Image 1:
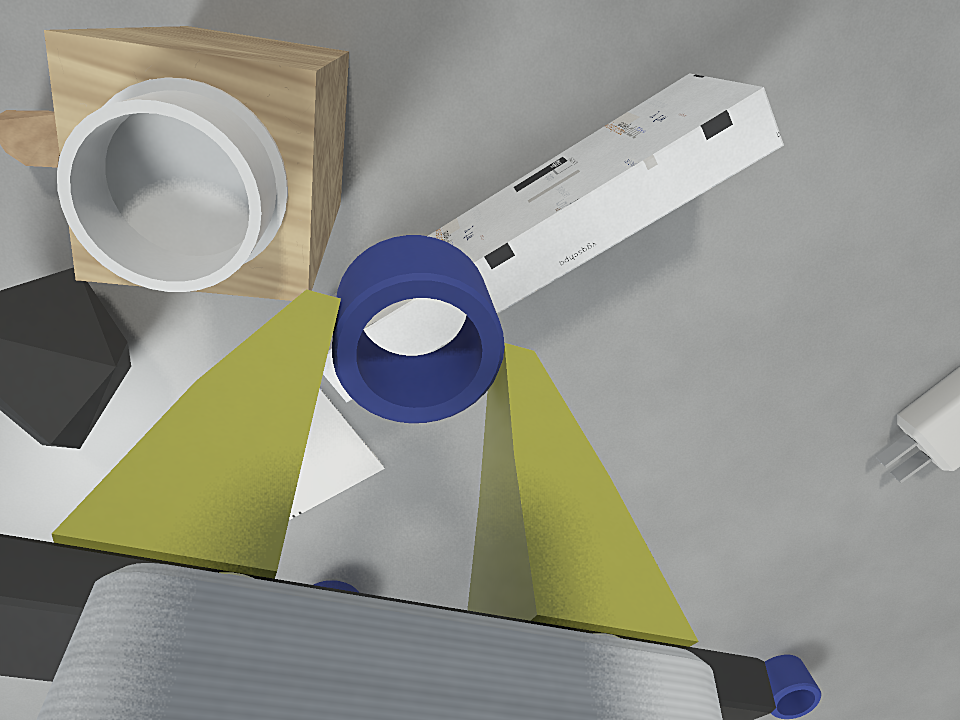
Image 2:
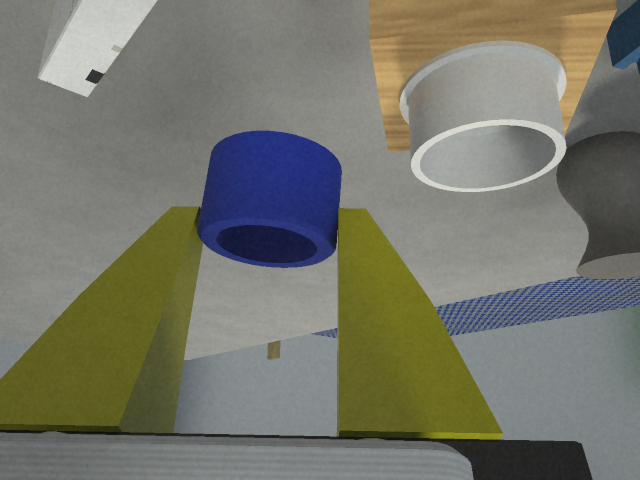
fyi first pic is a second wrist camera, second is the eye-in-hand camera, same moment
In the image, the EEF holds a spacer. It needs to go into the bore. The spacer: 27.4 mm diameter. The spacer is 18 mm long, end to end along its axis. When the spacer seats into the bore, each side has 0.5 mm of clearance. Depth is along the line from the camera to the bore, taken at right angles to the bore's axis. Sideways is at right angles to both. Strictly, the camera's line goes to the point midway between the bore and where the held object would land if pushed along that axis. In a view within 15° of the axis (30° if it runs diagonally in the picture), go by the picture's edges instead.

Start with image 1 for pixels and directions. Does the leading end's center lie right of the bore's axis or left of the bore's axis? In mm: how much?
right, 45.1 mm
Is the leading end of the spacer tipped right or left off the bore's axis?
left
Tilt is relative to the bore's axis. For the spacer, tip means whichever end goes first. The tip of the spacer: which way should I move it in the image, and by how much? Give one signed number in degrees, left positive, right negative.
-4°
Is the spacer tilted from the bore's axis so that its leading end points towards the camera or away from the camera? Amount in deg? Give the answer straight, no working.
towards, 1 degree
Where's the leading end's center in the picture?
(413, 307)
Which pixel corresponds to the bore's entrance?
(161, 202)
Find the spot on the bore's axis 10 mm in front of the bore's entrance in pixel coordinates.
(141, 217)
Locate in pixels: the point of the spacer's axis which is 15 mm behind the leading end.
(419, 347)
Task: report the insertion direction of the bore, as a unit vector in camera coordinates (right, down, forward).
[-0.10, -0.45, 0.89]
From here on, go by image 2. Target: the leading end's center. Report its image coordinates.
(276, 167)
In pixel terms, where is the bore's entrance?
(485, 160)
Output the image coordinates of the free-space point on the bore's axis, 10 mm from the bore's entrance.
(489, 202)
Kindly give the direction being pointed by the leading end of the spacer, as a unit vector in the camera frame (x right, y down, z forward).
[0.08, -0.92, 0.38]
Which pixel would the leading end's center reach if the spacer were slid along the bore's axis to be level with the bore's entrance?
(277, 148)
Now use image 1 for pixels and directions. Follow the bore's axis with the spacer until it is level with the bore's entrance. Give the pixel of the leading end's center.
(412, 298)
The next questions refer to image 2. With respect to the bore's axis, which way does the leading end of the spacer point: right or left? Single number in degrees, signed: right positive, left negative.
3
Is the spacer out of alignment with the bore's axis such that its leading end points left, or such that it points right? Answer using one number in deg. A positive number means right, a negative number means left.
3
